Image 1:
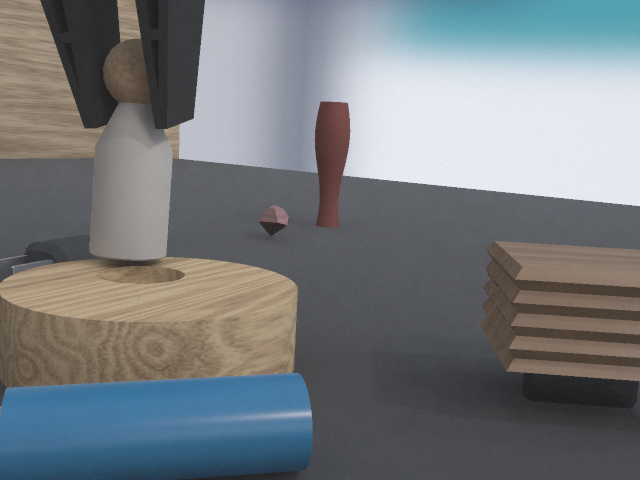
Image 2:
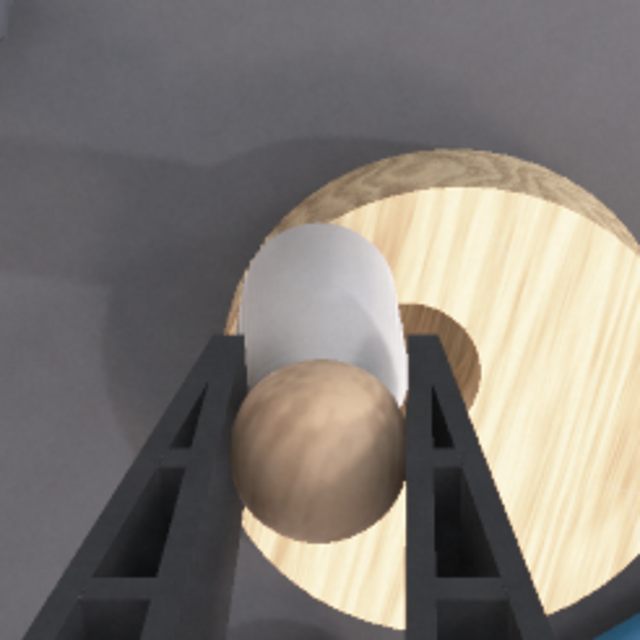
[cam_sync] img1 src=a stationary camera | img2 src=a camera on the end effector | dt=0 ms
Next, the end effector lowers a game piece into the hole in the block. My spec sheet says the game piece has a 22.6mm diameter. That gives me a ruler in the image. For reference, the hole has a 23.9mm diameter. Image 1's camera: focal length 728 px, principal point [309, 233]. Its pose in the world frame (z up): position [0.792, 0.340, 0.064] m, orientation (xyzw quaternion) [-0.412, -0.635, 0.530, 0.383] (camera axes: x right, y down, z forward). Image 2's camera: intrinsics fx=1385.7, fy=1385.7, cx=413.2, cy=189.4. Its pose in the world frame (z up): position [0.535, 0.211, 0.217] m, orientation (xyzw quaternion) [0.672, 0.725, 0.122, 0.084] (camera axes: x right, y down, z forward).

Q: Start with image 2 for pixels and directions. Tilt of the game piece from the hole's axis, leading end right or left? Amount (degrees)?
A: Left, 1 deg
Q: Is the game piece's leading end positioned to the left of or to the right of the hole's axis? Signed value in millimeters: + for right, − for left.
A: -13
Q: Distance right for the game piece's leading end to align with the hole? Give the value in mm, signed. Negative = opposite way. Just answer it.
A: 13
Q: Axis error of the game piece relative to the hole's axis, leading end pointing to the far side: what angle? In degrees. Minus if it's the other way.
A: 2
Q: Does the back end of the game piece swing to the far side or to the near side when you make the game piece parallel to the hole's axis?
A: Far side
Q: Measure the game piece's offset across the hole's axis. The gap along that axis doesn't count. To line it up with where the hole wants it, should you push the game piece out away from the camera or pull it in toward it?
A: Push out
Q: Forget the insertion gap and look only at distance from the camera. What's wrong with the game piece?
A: Too close to the camera.
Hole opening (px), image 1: [141, 274]
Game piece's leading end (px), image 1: [128, 254]
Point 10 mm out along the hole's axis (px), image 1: [141, 239]
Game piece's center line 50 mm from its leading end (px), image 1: [138, 86]
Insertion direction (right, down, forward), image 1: [-0.05, 0.99, 0.15]
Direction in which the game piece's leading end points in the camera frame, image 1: [-0.09, 0.99, 0.11]
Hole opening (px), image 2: [403, 375]
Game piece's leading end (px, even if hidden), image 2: [319, 295]
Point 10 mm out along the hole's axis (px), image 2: [406, 403]
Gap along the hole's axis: 2 mm
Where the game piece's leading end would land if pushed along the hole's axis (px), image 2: [319, 289]
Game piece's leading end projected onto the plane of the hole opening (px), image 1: [128, 261]
